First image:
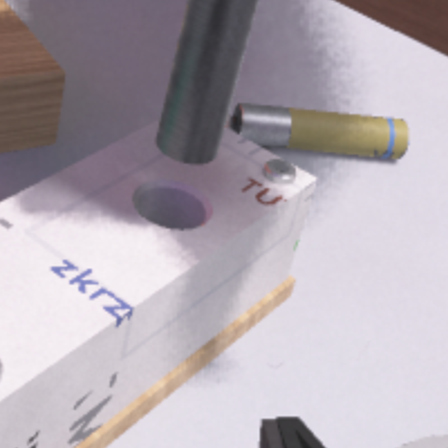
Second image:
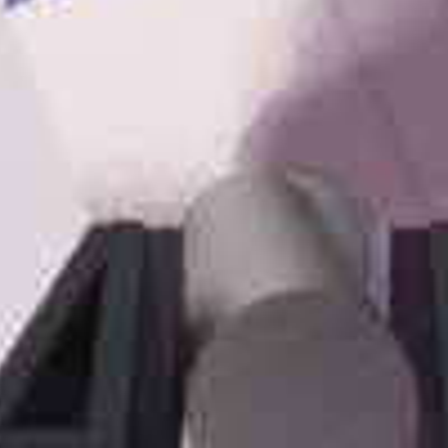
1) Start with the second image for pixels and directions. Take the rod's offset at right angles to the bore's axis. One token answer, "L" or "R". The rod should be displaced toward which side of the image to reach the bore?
R

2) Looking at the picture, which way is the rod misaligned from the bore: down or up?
Up

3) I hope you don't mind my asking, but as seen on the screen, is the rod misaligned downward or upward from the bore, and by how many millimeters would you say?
Upward, 2.3 mm

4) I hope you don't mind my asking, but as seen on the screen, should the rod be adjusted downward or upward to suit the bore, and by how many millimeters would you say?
Downward, 2.3 mm
